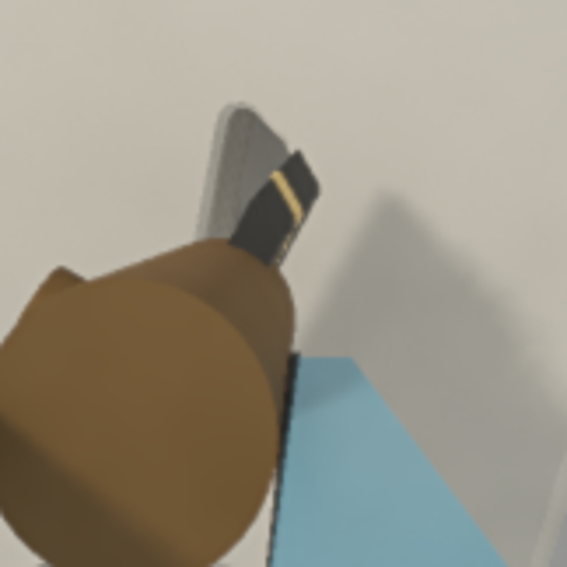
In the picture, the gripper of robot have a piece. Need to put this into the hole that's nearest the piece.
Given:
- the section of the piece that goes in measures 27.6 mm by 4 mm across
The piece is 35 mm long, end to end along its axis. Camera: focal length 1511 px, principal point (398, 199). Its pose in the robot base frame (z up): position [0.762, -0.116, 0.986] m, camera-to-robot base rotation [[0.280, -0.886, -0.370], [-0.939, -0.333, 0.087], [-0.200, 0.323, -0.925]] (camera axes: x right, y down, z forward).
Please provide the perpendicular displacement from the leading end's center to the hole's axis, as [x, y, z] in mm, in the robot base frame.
[-3.0, 4.1, 0.0]
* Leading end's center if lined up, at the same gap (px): (210, 283)

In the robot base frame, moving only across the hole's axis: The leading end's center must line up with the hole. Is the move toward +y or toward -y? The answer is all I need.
+y
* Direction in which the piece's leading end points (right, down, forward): [0.20, -0.32, 0.93]
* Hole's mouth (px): (234, 254)
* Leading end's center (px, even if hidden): (256, 270)
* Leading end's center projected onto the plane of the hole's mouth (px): (278, 242)
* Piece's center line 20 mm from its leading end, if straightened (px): (189, 356)

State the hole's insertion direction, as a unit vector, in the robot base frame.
[0.00, 0.00, -1.00]

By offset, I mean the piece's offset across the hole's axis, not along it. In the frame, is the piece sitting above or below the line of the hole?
Above

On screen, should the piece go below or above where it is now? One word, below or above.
below

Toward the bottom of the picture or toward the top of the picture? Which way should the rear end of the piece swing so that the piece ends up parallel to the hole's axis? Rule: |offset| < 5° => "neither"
neither

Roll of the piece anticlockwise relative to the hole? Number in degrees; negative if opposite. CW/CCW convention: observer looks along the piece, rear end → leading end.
-15

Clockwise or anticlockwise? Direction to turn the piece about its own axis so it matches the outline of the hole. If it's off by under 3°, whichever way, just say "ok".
Anticlockwise
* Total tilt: 0°
